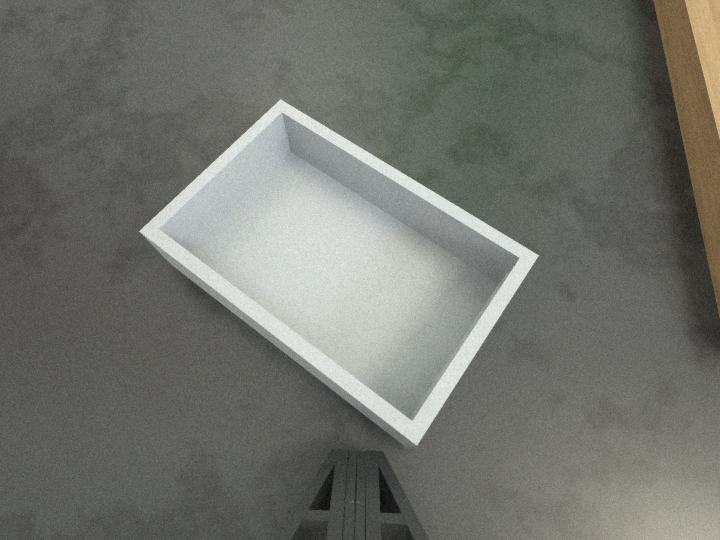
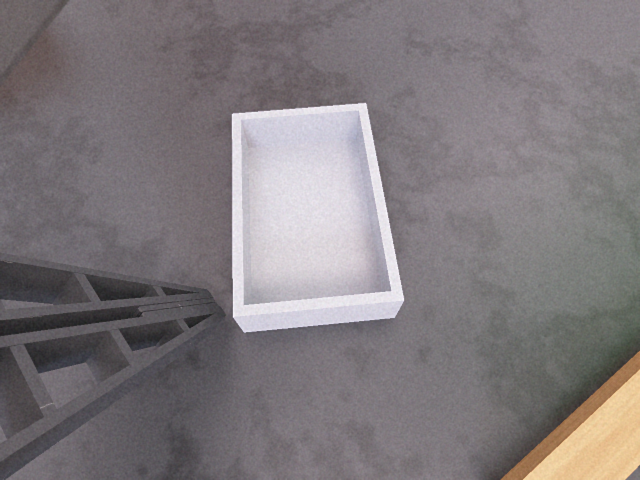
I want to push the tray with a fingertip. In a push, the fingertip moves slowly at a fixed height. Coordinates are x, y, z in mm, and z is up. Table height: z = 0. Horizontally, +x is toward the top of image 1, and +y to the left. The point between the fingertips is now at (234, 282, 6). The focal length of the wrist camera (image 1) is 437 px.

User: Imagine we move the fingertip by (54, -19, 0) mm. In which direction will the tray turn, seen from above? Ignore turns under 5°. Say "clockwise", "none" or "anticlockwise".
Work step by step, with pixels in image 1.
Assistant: The push goes from (356, 472) to (415, 287).
In image 1, it goes mostly up.
The center of mass is at (339, 264).
The push's line passes right of the center of mass.
Pushing up, right of the center of mass, turns it counterclockwise.
Answer: anticlockwise

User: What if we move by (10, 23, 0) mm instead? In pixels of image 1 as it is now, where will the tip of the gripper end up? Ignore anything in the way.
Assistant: (272, 434)
